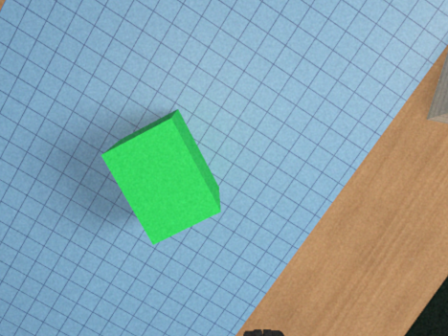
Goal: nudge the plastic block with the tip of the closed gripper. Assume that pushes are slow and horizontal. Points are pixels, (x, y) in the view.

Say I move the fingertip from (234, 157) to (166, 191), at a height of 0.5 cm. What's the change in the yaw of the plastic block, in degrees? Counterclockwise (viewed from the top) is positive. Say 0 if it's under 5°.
-56
